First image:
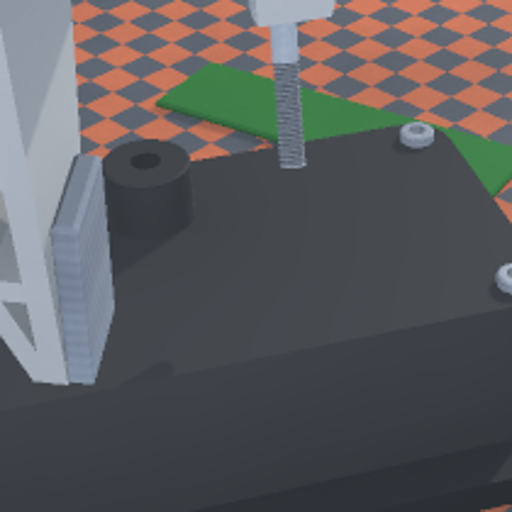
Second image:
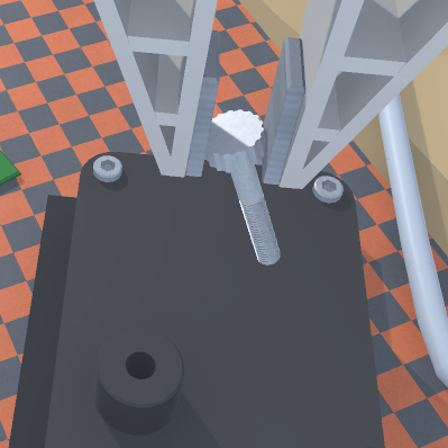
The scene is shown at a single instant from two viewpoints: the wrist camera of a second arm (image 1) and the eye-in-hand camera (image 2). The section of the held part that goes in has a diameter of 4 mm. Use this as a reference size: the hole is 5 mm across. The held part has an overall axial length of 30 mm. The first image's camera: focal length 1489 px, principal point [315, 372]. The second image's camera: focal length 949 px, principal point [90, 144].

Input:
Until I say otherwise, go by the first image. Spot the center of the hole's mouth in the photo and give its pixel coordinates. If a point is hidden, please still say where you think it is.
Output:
[145, 161]
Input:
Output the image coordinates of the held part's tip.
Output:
[292, 165]
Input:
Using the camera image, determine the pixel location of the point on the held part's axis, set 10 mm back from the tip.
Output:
[288, 97]
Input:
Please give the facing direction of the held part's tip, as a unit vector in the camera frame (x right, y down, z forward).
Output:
[0.06, 0.94, 0.32]
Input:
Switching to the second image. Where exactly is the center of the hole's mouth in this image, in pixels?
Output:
[140, 365]
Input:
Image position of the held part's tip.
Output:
[269, 256]
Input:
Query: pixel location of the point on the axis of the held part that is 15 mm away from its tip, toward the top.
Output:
[251, 197]
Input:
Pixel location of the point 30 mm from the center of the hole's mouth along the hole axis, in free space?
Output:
[156, 258]
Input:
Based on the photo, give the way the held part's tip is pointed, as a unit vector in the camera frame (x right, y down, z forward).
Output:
[0.31, 0.70, 0.64]
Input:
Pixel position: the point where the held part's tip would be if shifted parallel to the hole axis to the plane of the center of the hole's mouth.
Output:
[261, 279]
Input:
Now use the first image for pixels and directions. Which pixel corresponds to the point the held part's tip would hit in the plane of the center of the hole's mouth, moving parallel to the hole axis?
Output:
[294, 206]
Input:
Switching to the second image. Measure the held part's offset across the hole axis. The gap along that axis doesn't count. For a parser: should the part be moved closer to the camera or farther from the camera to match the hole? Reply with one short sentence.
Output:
It should be moved closer to the camera.
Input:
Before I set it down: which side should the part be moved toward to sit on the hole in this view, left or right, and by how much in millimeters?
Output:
Left, 16.3 millimeters
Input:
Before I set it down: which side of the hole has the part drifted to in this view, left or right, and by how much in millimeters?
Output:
Right, 16.3 millimeters
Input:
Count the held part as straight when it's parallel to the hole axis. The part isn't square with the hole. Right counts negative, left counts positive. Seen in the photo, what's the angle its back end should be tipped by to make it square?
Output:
-21°
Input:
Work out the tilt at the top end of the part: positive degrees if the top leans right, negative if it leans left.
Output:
-21°
